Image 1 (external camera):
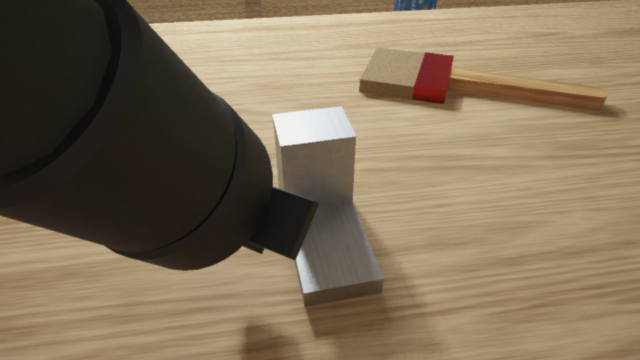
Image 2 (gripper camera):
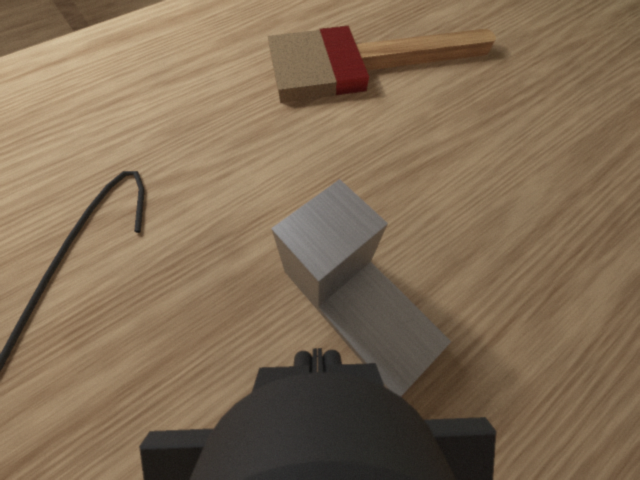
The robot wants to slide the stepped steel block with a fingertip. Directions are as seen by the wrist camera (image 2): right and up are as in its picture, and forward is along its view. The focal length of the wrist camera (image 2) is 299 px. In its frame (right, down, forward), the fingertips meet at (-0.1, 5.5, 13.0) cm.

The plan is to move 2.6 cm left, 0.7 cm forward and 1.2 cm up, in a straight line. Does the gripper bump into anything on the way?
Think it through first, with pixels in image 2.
Path of the gripper's tip: (317, 366) to (262, 332)
Height above the table: 2.7 cm to 2.6 cm
Nothing is in the way.
Answer: No
